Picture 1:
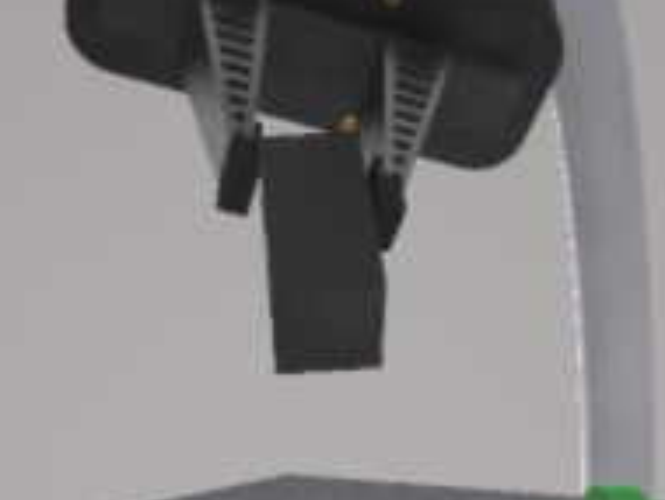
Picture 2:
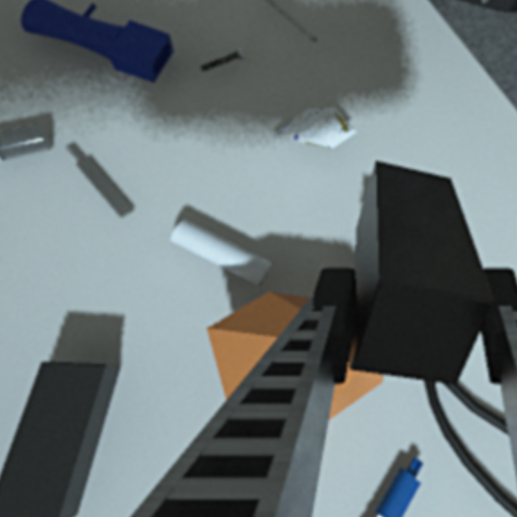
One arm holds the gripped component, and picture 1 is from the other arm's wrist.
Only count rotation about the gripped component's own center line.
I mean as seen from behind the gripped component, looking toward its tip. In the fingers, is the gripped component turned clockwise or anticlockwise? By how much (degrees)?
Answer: clockwise, 16.8°
